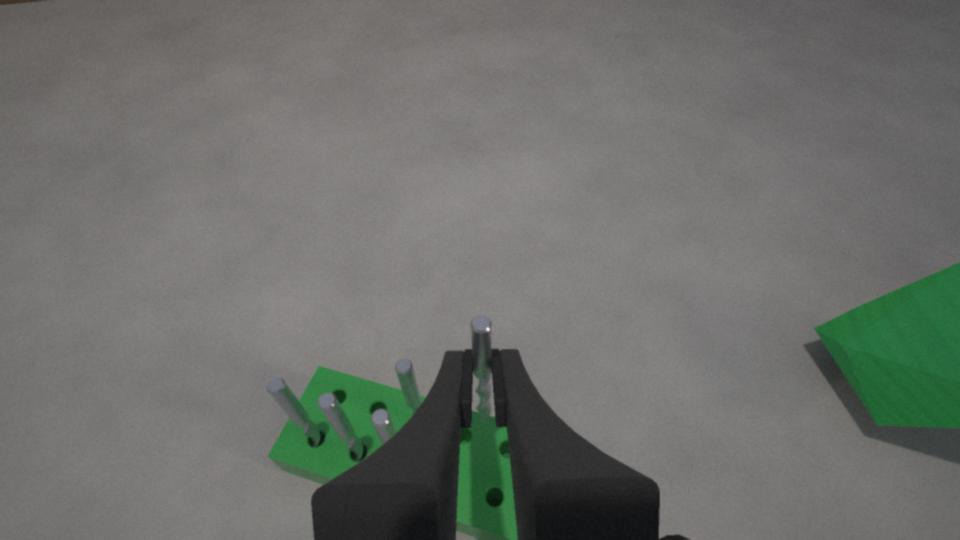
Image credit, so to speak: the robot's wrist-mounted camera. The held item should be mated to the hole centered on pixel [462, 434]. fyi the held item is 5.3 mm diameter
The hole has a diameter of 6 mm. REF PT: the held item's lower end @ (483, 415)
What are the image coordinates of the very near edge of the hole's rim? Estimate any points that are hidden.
(463, 443)
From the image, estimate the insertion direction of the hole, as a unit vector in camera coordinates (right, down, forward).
[0.02, 0.62, 0.78]
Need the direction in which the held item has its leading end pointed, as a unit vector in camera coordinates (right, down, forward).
[0.02, 0.62, 0.78]
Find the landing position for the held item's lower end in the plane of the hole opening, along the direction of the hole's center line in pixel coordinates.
(483, 431)
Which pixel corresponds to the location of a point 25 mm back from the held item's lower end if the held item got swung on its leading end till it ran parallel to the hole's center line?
(482, 382)
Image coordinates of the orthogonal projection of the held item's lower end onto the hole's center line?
(461, 419)
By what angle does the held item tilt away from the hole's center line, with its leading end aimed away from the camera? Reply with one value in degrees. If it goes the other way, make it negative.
0
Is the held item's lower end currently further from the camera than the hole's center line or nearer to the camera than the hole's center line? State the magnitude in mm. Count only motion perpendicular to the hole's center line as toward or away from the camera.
Further, 0.6 mm
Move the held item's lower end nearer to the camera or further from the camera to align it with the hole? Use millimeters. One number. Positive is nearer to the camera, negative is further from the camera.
0.6
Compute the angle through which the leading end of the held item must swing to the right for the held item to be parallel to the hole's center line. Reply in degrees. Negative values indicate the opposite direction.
0
